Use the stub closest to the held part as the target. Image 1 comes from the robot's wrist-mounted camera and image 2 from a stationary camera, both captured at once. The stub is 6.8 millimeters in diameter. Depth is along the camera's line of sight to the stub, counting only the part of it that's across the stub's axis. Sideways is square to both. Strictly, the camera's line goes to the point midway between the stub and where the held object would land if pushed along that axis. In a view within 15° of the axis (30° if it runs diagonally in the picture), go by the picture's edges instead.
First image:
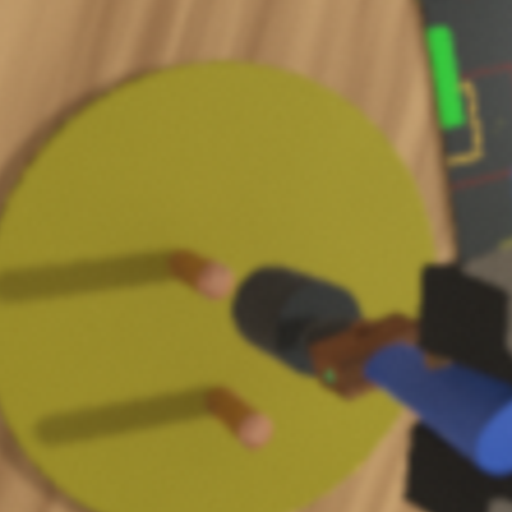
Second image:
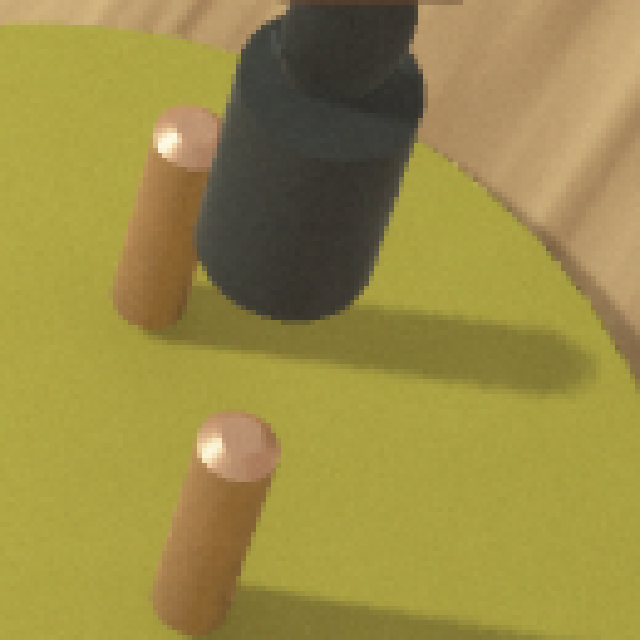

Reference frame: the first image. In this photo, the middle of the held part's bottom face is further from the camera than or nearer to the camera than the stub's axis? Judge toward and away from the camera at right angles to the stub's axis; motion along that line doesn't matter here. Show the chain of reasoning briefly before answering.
The first image: leading end at (271, 306), stub at (218, 283)
The second image: leading end at (283, 247), stub at (241, 436)
Let g be the gap along the axis, d the offset away from the first image's camera, and s the offset downward in the first image
s ≈ -0.5 mm
In the first image it looks 9.6 mm out along the axis: 0.32 g + 0.95 d = 9.6
In the second image it looks 14.8 mm out along the axis: 0.56 g + 0.32 d + 0.77 s = 14.8
Solving: g = 26.4 mm, d = 1.2 mm
So: Further
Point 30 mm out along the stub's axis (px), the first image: (270, 310)
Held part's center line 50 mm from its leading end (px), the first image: (404, 369)
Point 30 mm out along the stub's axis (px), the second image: (306, 228)
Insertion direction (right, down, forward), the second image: [-0.05, 0.67, 0.74]
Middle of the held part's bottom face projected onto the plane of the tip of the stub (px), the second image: (227, 431)
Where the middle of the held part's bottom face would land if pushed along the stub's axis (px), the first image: (224, 283)
